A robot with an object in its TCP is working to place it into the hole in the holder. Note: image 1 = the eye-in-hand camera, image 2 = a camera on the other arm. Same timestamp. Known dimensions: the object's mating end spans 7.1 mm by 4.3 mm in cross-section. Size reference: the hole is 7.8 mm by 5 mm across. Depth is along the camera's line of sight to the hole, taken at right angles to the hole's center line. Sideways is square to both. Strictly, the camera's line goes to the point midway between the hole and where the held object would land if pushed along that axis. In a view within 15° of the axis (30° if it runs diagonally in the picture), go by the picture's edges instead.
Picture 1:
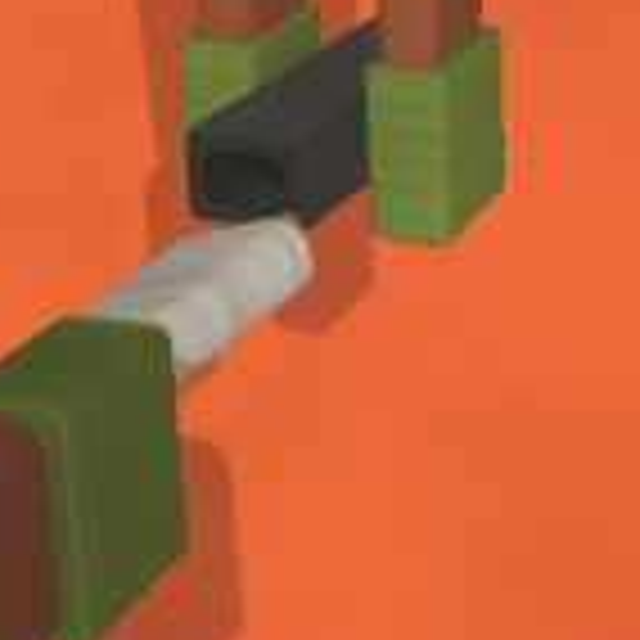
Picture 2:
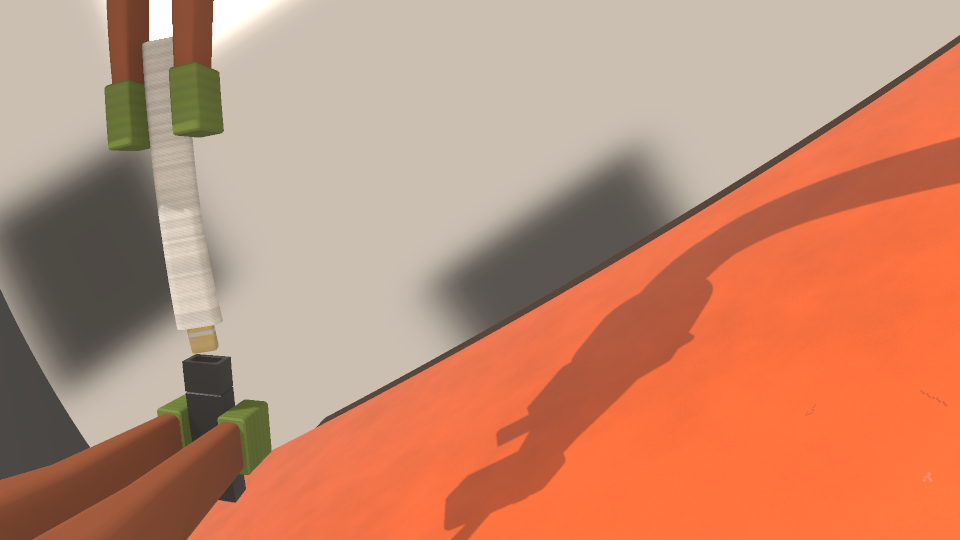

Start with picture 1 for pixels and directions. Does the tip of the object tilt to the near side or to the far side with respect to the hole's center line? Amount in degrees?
Far side, 9°
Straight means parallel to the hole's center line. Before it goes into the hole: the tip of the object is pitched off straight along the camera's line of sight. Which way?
Away from the lens
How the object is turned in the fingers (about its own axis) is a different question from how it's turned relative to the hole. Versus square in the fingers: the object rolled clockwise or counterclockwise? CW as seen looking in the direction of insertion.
Counterclockwise
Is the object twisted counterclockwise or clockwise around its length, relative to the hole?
Counterclockwise
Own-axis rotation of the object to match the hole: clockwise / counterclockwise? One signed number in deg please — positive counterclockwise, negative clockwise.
-16
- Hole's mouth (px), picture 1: (243, 182)
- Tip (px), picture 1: (267, 243)
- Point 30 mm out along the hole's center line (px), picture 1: (59, 307)
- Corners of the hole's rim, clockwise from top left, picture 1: (201, 147), (283, 159), (286, 217), (204, 204)
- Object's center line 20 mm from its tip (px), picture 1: (180, 310)
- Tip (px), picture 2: (205, 349)
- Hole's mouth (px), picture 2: (206, 359)
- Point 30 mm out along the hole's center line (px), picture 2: (200, 239)
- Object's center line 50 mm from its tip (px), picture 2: (172, 157)
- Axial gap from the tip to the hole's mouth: 1 mm
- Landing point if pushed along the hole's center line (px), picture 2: (206, 353)
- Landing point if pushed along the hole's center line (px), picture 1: (272, 238)
